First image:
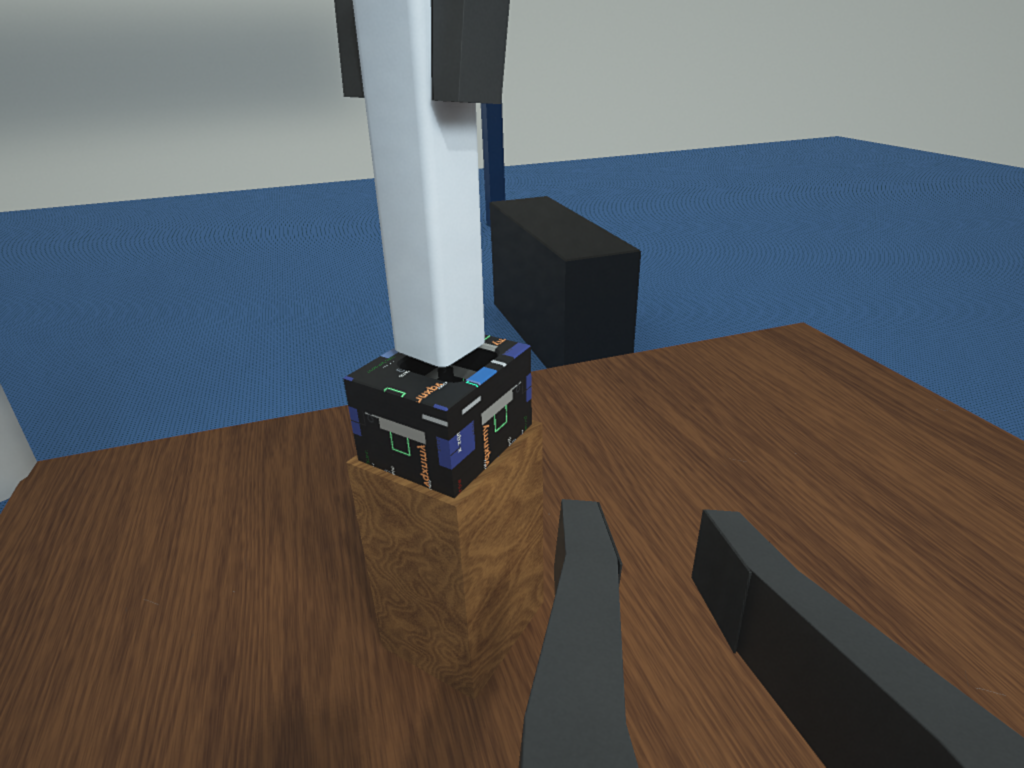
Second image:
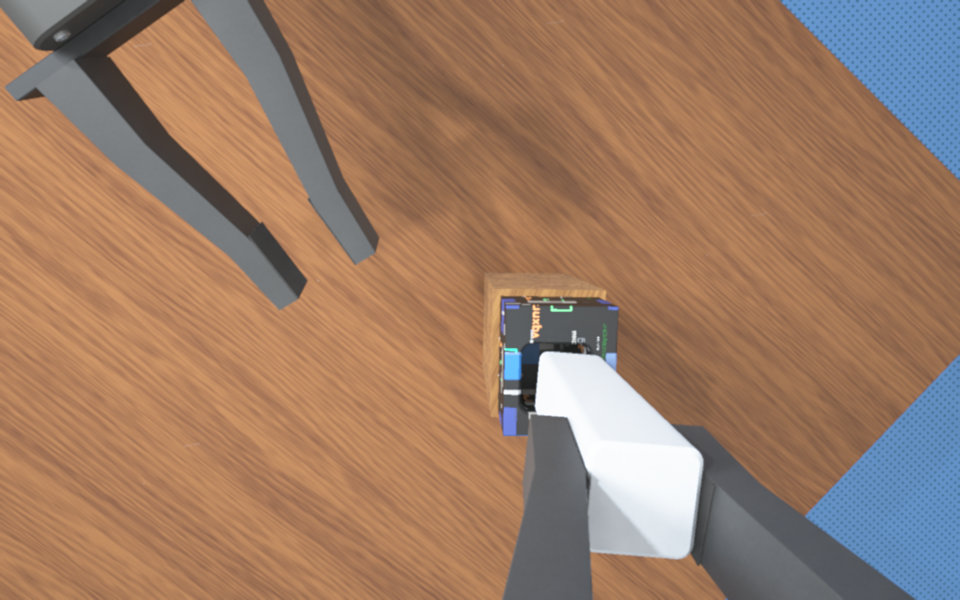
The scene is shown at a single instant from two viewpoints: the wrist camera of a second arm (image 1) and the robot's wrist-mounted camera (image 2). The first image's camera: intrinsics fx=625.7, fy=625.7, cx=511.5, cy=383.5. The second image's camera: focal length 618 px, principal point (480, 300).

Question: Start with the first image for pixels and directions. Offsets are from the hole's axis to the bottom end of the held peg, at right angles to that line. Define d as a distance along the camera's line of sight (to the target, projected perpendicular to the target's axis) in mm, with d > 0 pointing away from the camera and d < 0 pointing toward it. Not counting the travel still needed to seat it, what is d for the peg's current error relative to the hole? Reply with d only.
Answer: 4.3
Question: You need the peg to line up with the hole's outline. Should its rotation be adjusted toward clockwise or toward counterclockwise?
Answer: It should be adjusted toward counterclockwise.
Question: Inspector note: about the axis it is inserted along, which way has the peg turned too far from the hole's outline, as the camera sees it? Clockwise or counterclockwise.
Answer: clockwise
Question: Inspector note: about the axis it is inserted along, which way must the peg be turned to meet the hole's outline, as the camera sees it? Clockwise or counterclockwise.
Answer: counterclockwise
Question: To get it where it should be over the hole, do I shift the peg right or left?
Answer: right
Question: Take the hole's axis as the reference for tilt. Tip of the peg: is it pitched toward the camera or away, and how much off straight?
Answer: Away, 2°
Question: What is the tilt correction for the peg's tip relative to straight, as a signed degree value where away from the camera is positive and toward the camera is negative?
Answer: -2°
